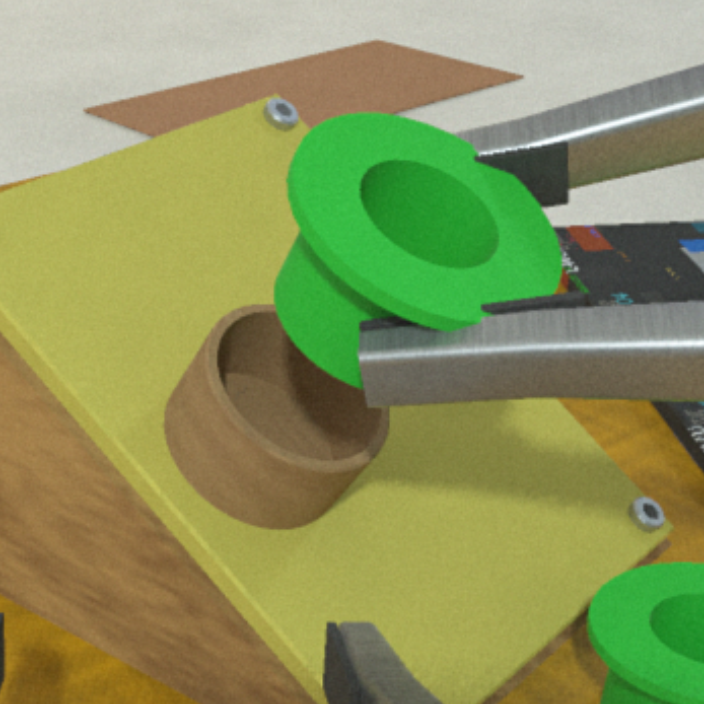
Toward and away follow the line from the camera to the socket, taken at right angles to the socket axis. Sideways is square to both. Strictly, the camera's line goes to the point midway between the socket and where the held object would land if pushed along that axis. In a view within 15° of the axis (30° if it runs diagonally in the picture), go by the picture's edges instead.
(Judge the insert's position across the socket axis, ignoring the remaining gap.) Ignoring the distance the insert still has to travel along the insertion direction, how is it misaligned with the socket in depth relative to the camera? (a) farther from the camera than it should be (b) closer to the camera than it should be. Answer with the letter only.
b

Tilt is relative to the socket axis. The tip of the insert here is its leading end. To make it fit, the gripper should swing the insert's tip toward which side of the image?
Left
